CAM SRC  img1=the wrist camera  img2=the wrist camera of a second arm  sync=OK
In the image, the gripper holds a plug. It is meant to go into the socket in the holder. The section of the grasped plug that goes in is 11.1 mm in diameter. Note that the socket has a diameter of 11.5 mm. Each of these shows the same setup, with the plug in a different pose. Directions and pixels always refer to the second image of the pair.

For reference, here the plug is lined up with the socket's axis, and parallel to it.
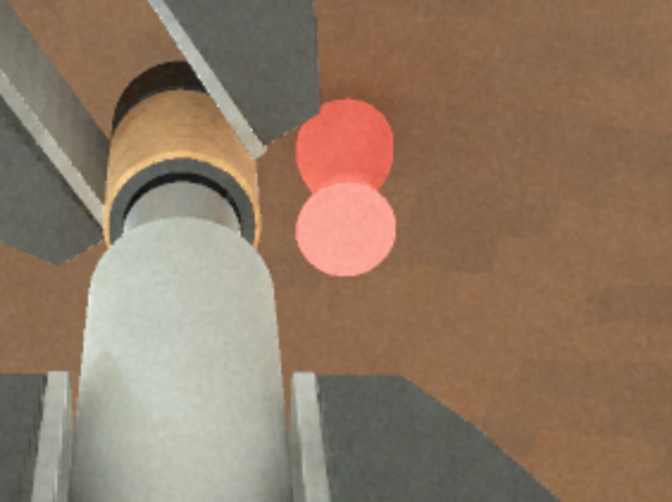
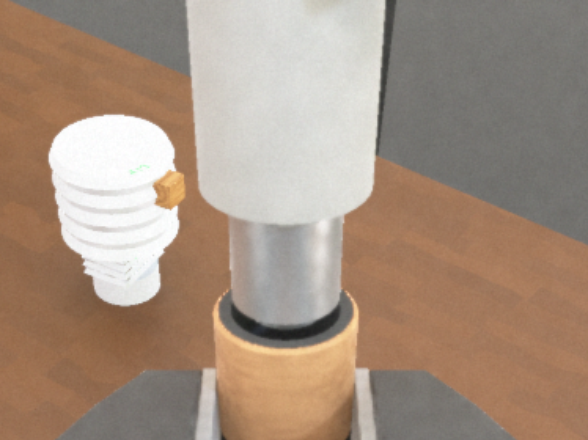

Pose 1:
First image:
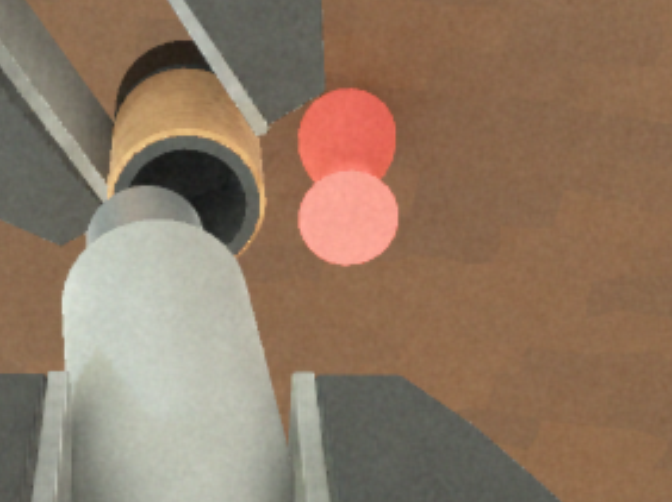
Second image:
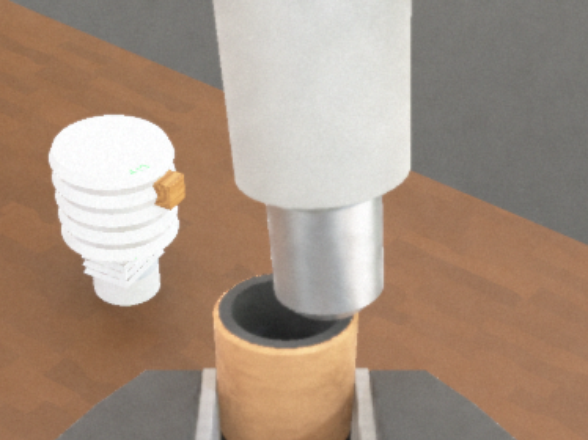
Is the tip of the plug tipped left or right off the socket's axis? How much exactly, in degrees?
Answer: 5° right
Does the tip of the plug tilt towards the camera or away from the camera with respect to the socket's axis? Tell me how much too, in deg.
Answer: 2° towards

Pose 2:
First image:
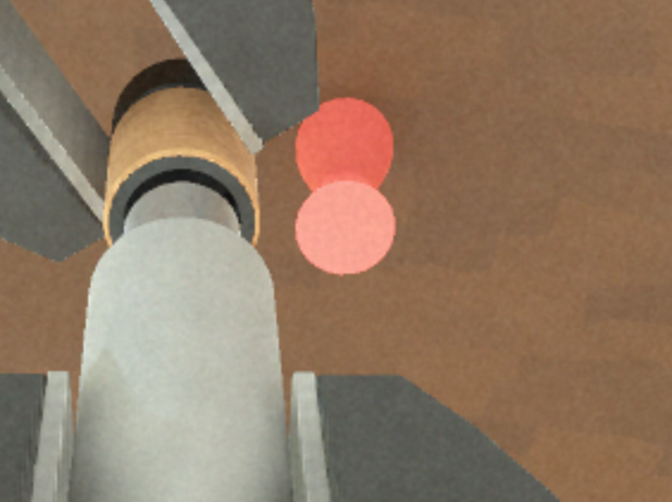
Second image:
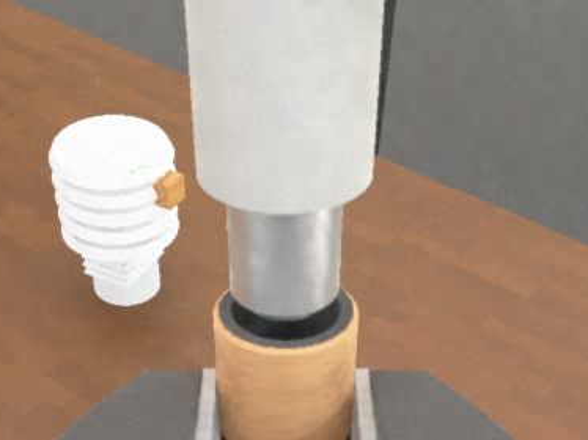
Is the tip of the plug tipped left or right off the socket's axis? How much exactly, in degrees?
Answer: 0°
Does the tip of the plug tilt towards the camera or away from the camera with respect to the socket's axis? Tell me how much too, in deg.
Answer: 0°

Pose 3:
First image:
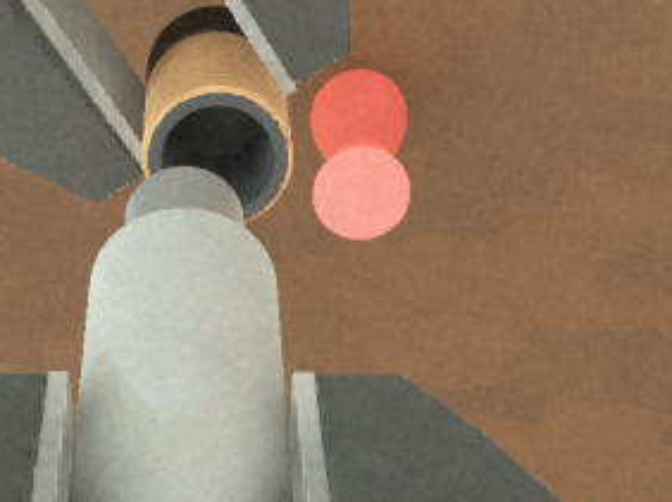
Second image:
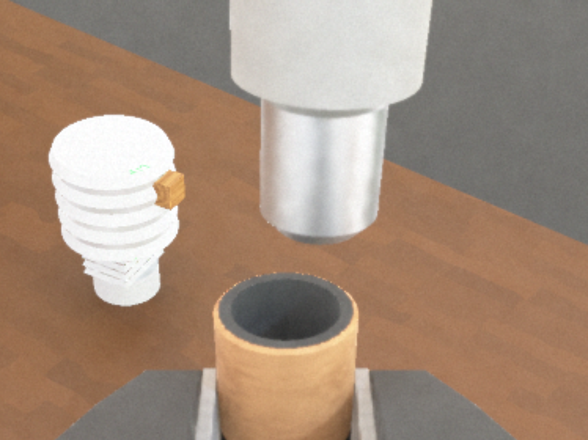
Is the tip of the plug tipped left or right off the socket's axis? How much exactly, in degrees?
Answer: 2° left
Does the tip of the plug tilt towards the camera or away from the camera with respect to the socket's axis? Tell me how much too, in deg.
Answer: 2° towards

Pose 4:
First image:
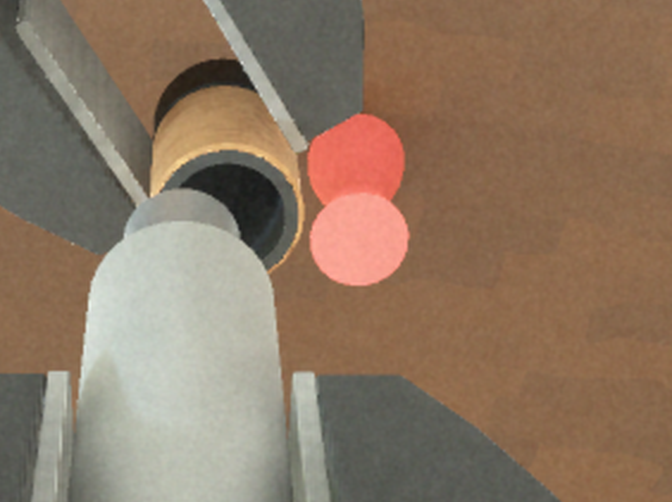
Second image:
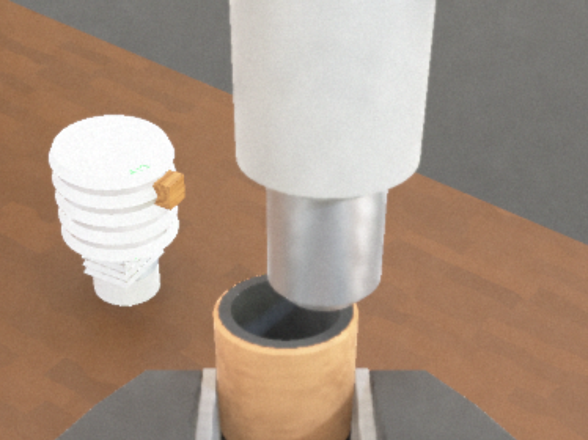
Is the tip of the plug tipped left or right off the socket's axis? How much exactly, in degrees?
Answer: 0°
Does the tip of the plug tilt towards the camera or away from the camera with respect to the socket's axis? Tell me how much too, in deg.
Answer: 0°
